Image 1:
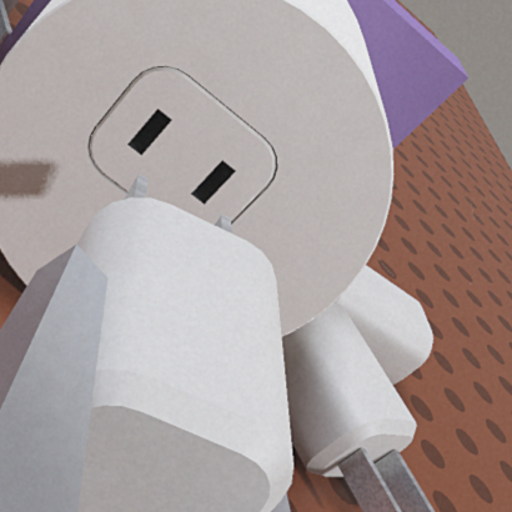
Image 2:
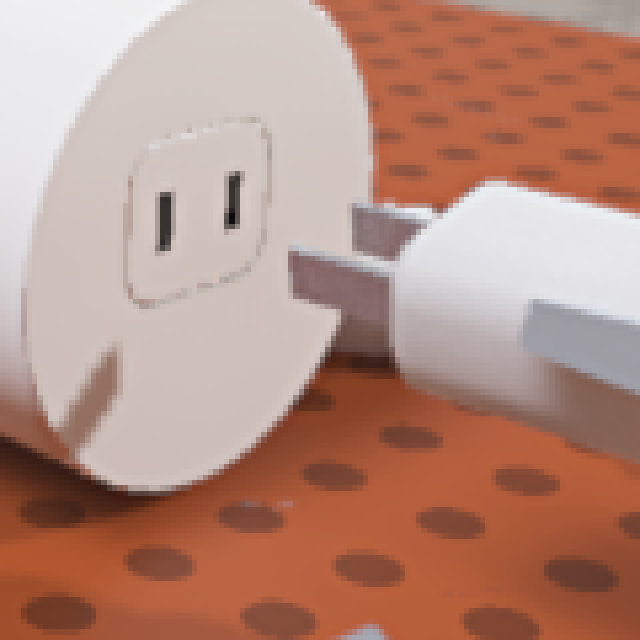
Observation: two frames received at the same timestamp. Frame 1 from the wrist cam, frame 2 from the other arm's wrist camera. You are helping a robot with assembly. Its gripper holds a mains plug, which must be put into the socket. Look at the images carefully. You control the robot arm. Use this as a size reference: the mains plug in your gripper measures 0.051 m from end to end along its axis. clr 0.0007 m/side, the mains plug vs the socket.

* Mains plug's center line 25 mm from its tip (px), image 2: (517, 302)
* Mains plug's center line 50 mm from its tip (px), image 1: (151, 482)
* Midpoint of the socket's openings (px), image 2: (199, 211)
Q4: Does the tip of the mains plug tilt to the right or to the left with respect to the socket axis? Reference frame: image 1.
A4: Left
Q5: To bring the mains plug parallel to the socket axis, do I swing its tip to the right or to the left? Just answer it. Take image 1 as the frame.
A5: Right
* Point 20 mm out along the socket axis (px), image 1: (168, 216)
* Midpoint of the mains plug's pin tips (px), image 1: (174, 213)
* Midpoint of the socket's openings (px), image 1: (181, 157)
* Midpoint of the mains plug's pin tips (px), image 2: (321, 246)
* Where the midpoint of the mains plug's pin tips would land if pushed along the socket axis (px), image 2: (203, 208)
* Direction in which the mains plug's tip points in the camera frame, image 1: [0.08, -0.58, 0.81]
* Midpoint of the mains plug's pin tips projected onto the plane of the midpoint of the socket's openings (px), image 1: (185, 159)
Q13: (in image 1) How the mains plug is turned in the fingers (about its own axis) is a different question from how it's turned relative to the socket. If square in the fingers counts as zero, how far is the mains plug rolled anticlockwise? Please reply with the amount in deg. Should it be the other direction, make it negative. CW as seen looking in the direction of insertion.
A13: 25
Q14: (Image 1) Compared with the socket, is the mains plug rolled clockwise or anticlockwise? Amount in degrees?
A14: Anticlockwise, 11°
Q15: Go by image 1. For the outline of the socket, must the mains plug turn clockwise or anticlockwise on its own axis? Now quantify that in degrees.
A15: Clockwise, 11°
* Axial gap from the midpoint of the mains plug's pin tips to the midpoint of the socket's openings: 18.2 mm
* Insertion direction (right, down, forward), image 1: [0.13, -0.54, 0.83]
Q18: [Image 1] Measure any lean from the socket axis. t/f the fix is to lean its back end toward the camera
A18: true
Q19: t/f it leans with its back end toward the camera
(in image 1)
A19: false
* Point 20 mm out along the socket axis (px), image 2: (330, 253)
